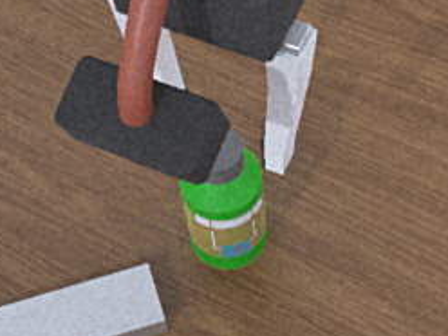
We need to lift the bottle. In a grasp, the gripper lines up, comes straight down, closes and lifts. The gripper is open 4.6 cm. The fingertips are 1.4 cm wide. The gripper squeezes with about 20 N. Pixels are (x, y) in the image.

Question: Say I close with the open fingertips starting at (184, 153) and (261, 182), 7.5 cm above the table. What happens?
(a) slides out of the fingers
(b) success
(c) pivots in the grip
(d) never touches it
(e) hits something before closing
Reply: b
